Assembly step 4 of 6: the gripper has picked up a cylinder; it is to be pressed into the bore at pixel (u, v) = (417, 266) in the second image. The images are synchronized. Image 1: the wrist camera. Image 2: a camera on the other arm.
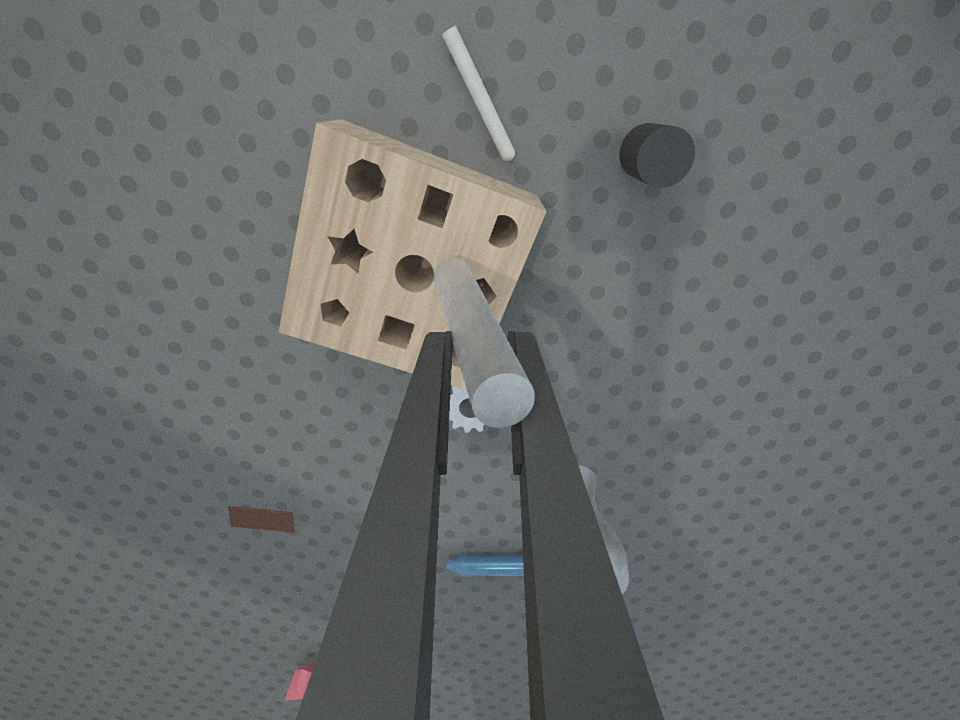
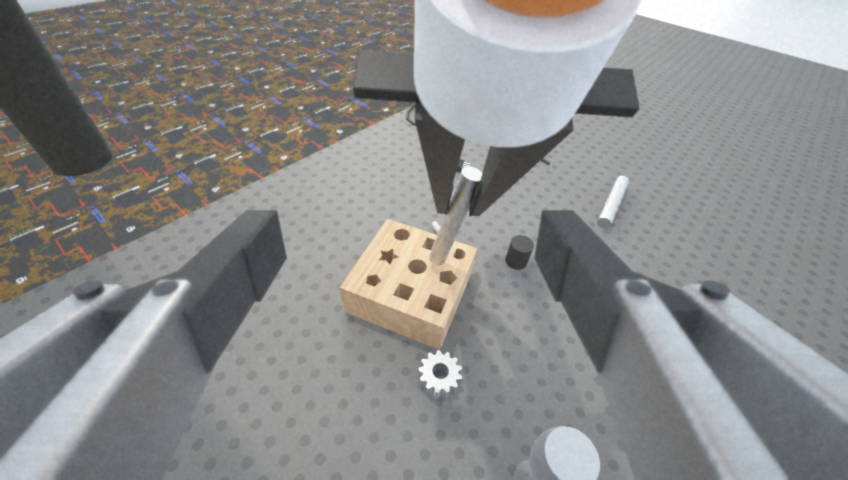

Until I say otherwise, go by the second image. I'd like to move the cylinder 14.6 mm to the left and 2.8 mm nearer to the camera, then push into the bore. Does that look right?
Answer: No. Tilt the cylinder's tail end 10.3 degrees to the left, pivoting on its tip. Then make that move, and slide it straight in.

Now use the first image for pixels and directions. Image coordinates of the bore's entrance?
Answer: [414, 273]

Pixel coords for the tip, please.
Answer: [452, 275]

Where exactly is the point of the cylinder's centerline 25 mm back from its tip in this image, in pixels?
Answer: [462, 301]

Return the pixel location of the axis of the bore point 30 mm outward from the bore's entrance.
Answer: [403, 304]

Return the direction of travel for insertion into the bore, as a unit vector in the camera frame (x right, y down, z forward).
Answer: [0.00, -0.48, 0.88]

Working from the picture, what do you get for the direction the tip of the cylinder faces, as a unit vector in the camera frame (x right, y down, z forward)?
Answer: [-0.18, -0.47, 0.87]

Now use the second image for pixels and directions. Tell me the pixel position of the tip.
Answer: [437, 258]

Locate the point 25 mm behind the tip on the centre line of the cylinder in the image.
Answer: [446, 236]

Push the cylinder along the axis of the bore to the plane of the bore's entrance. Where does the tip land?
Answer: [436, 265]

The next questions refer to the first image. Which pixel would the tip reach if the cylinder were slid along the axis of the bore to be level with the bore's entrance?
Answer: [453, 268]

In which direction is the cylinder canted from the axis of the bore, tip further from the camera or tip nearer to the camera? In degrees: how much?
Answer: 3.3 degrees further

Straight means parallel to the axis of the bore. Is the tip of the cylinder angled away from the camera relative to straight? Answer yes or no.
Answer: yes
